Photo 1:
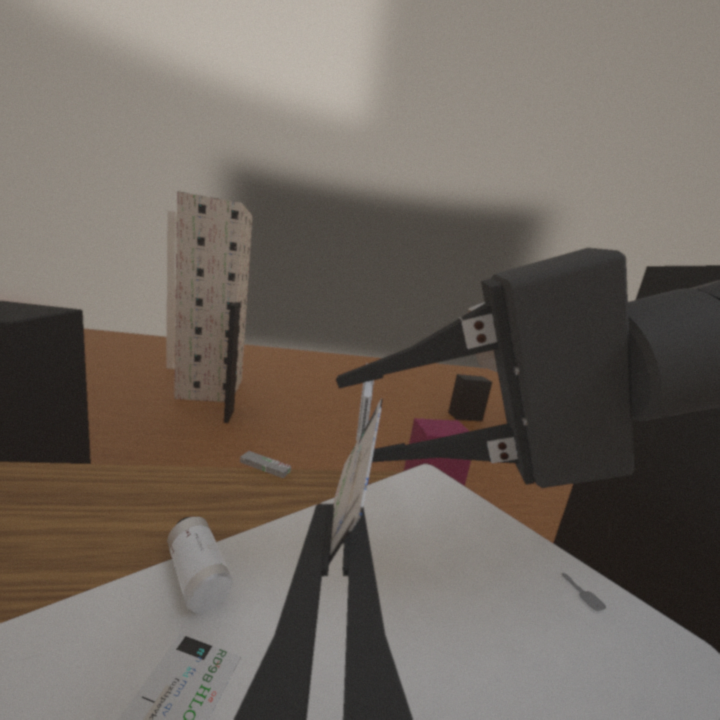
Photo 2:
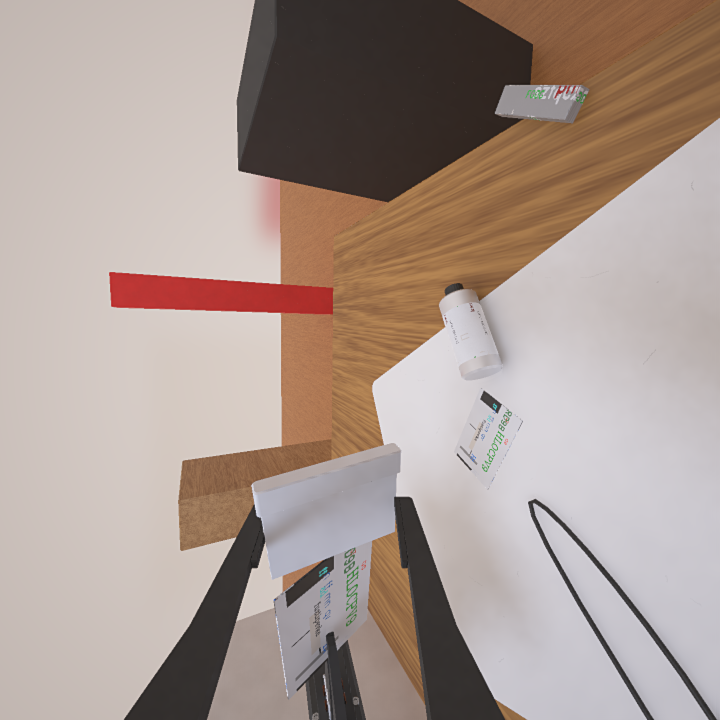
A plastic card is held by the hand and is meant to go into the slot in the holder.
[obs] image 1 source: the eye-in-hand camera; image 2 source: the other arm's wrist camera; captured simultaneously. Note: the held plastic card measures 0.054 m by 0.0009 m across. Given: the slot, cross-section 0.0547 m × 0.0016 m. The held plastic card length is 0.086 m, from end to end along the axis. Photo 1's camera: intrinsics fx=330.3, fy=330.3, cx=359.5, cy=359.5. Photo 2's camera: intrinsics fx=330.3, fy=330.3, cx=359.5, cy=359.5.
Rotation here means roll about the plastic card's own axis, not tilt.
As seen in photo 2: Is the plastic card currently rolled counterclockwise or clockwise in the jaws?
Counterclockwise
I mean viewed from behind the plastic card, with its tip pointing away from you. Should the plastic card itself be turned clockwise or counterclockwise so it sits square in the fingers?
Counterclockwise
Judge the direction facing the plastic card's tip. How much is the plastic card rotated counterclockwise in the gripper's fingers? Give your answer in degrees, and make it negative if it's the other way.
26
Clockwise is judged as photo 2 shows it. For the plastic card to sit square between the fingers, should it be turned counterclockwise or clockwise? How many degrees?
Clockwise, 26 deg
